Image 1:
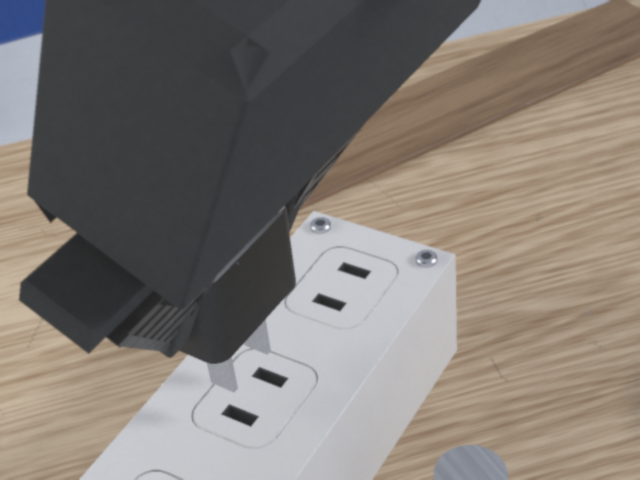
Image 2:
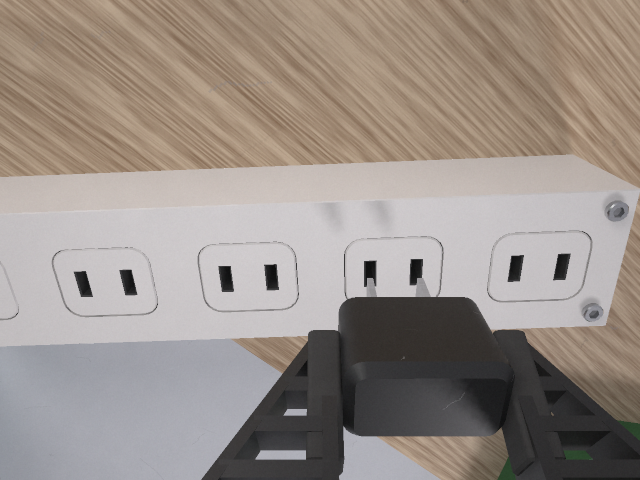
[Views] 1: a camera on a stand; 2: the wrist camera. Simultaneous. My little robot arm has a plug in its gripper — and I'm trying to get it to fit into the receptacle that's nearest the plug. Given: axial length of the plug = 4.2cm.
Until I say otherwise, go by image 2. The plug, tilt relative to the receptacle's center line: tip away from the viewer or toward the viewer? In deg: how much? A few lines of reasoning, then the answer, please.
If it were straight, the plug would be seen about 32° from end-on
It's seen about 32° from end-on
Its tail end leans 32 - 32 = 0°
So: 0°

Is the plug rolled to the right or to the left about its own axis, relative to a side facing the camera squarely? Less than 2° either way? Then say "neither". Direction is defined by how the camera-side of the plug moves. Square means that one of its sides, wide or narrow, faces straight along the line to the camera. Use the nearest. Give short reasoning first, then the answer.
Across its tip, its midline runs from x=366, y=288 to x=421, y=288
Square to the camera, that would run from x=367, y=295 to x=421, y=280
So it's rolled about 17° to the right
So: Right

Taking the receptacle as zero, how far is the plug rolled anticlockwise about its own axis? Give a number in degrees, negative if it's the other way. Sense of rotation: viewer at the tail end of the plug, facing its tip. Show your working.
Across its tip, its midline runs from x=366, y=288 to x=421, y=288
Matched to the receptacle, that would run from x=366, y=289 to x=421, y=287
So it's rolled about 2° clockwise
So: -2

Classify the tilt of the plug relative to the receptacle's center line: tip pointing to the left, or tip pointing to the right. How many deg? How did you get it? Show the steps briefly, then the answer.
Tip at x=394, y=288
30 mm back along its center line: x=416, y=365
If it were straight, that would be at x=416, y=365
The difference has a component of 0.0 px to the left
At about 5.08 px/mm, that's 0.0 / 5.08 = 0.0 mm
Its tail end leans asin(0.0 / 30) = 0° that way
So: 0°

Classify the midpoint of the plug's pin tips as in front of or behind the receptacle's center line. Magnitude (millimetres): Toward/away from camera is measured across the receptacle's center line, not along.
In front, 1.6 mm

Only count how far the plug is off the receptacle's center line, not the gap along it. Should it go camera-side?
No.
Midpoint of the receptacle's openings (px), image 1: x=255, y=396
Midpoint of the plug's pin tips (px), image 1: x=241, y=367
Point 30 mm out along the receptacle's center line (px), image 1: x=237, y=301
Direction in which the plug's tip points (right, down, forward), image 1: [0.09, 0.75, 0.65]
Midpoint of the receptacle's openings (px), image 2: x=393, y=273
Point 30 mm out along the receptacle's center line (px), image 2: x=413, y=338
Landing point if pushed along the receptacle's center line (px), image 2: x=388, y=269
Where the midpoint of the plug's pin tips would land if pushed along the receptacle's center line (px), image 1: x=247, y=397

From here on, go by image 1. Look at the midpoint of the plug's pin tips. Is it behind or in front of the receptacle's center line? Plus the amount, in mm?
In front, 0.1 mm
